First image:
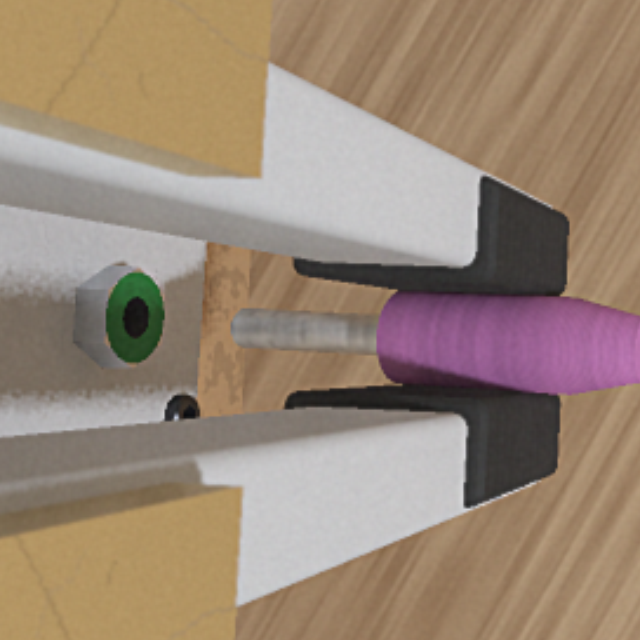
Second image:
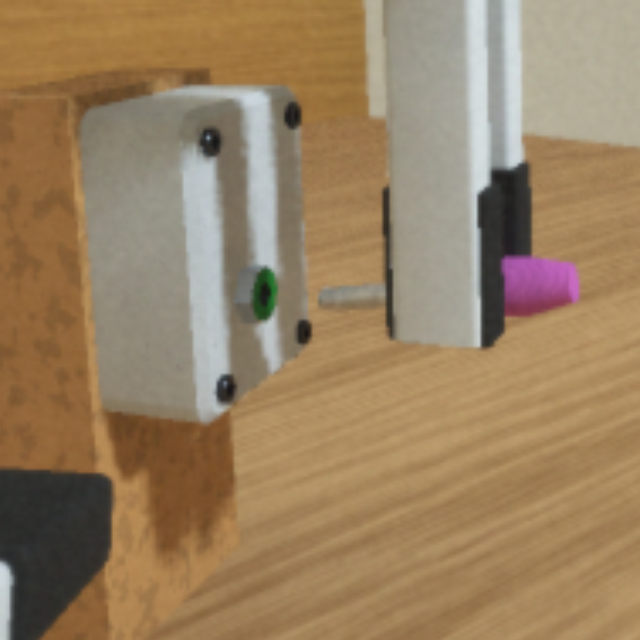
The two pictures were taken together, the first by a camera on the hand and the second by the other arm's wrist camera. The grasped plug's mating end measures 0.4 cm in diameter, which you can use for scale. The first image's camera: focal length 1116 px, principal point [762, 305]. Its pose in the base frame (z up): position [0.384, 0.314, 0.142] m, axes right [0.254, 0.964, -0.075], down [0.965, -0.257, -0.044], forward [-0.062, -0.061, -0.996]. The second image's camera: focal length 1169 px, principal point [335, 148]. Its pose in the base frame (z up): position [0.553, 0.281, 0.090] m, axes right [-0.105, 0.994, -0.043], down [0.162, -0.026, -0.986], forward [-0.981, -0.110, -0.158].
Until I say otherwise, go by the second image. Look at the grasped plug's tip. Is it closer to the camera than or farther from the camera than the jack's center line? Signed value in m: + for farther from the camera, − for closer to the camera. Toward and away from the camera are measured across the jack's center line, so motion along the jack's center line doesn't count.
-0.001
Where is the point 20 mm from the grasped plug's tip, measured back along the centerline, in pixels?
[434, 292]
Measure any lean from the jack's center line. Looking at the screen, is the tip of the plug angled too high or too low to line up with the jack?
Too low
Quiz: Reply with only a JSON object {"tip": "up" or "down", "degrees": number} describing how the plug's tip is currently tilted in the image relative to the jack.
{"tip": "down", "degrees": 7.6}
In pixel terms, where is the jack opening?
[264, 294]
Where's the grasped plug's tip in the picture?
[322, 300]
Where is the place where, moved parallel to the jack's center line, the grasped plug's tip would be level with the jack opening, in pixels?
[263, 295]
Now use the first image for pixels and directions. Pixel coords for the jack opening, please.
[135, 317]
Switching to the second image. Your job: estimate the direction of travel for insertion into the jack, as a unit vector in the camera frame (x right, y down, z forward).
[-0.92, -0.02, 0.39]
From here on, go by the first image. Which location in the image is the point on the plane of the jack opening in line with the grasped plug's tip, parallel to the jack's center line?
[135, 323]
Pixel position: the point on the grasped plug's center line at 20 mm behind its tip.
[421, 337]
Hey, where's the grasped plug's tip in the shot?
[239, 327]
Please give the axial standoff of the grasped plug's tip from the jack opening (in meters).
0.011
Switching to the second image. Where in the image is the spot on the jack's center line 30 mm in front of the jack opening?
[431, 308]
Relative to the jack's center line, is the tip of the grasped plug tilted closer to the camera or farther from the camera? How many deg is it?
3.3° farther
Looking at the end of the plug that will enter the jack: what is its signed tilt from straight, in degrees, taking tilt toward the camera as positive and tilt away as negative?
-3.3°
